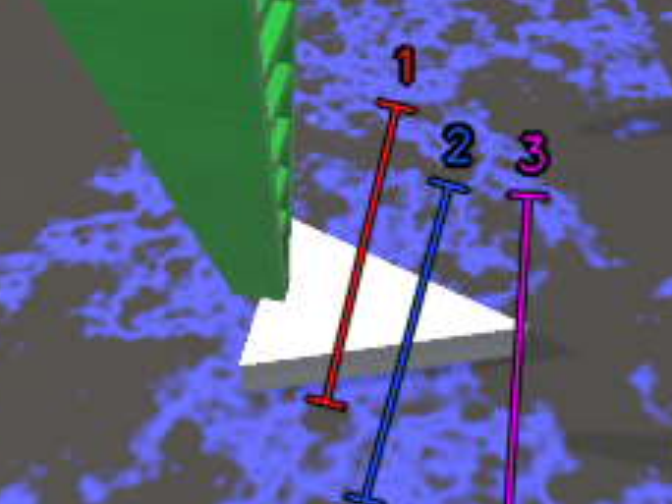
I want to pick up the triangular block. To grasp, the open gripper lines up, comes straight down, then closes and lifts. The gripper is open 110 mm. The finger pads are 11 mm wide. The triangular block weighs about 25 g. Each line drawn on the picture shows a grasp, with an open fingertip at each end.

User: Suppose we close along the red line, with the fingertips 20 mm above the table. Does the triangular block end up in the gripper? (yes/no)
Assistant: no
